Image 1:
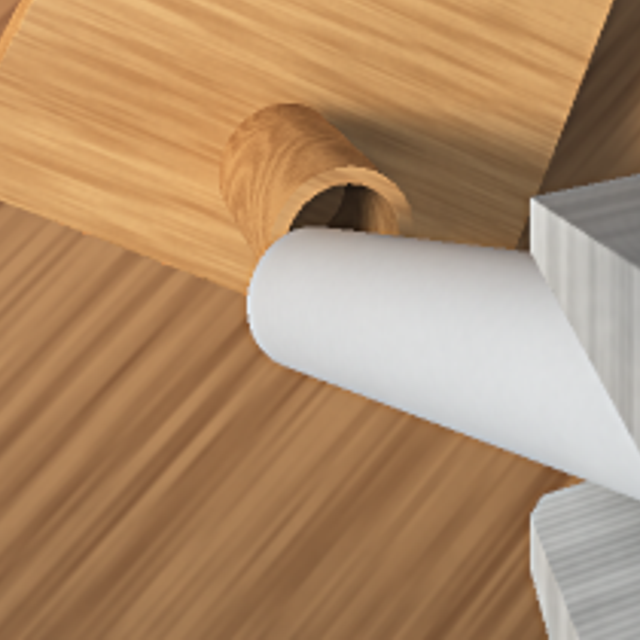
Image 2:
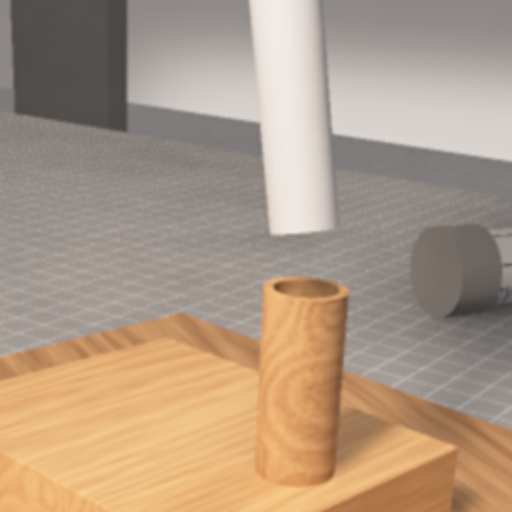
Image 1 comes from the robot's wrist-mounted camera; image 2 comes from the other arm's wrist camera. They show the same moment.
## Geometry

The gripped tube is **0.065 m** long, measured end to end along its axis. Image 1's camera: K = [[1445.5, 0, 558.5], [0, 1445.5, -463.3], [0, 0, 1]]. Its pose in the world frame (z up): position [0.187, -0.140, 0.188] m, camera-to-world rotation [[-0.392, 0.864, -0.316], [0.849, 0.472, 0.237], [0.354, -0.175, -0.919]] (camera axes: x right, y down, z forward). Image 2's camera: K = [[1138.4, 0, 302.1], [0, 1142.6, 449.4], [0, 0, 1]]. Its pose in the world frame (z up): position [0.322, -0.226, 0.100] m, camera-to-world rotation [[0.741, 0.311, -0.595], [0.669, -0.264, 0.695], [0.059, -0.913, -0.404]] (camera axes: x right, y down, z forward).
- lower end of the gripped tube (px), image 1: [309, 296]
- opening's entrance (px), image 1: [343, 246]
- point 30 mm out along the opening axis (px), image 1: [435, 363]
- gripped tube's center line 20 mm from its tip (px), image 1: [401, 318]
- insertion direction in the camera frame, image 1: [-0.35, 0.18, 0.92]
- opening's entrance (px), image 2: [306, 288]
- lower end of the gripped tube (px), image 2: [304, 230]
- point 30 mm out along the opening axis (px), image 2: [318, 88]
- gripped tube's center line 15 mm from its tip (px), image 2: [296, 126]
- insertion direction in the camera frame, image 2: [-0.06, 0.91, 0.40]
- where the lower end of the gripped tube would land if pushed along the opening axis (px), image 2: [300, 297]
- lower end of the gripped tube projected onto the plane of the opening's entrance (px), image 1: [286, 260]
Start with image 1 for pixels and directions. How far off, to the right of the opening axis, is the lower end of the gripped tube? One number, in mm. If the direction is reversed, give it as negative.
-5
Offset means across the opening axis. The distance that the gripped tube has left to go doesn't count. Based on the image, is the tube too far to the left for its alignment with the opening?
Yes
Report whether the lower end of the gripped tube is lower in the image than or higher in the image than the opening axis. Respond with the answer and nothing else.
lower
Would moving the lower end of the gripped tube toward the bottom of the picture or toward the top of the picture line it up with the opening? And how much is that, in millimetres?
up, 1 mm
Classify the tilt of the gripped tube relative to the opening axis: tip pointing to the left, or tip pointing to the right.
left
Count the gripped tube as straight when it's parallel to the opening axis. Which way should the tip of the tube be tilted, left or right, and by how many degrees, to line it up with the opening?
Right, 8 degrees
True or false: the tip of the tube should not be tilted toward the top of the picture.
False
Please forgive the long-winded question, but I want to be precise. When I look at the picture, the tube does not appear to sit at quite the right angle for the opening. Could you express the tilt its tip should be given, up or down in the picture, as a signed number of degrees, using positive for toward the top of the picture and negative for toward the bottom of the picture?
+11°
